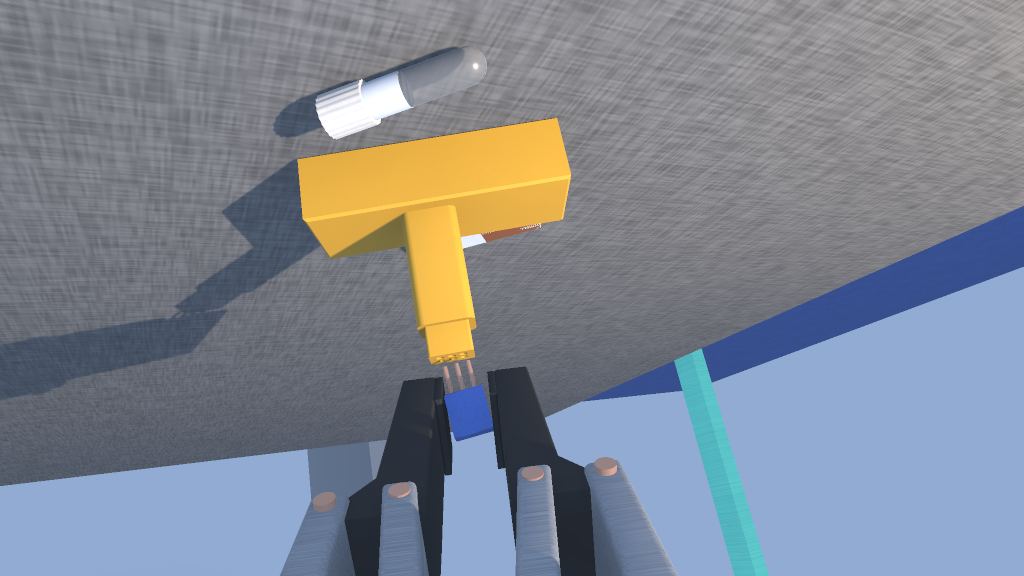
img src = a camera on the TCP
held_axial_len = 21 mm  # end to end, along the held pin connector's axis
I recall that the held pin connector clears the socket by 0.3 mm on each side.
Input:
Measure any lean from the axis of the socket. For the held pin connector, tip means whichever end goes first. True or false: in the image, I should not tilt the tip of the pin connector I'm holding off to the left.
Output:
True
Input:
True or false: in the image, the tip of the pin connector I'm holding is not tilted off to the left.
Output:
False
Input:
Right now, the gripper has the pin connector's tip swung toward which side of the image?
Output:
Left
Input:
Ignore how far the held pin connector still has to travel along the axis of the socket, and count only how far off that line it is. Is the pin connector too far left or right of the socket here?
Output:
right
